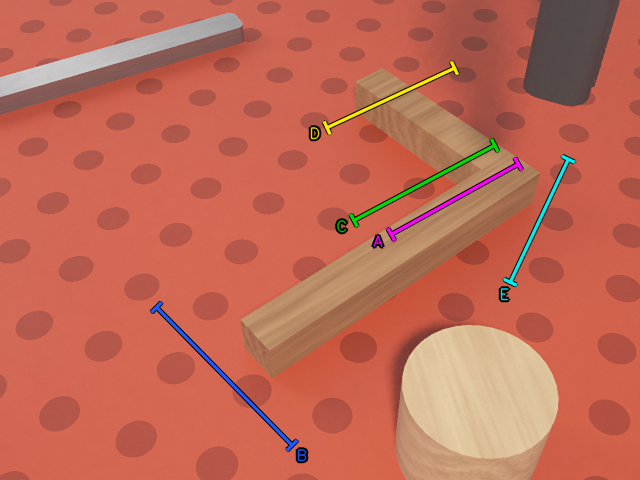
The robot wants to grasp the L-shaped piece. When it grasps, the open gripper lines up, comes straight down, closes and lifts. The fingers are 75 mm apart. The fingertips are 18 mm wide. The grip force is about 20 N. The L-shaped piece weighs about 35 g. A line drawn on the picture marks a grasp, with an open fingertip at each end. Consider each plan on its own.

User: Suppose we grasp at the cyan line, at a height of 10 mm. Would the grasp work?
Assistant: No.

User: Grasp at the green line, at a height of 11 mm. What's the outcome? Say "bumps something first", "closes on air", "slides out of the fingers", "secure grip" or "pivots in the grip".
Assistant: secure grip

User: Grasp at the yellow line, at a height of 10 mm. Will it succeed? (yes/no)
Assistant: yes
